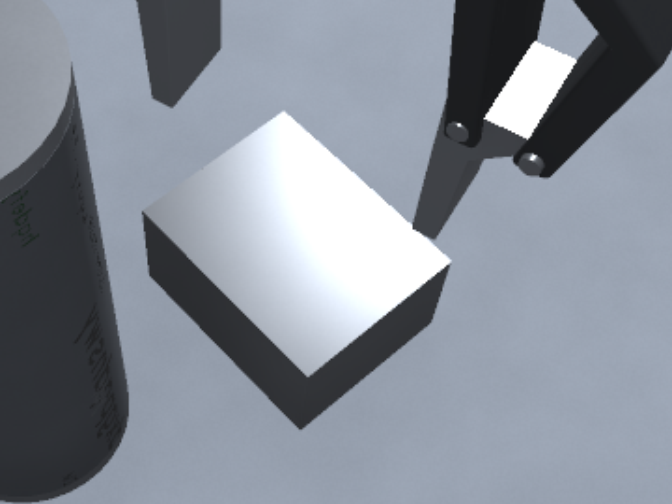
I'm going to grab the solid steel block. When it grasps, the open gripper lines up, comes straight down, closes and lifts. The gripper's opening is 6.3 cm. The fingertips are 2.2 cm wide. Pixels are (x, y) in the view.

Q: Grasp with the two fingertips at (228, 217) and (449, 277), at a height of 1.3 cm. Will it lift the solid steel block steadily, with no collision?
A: No.
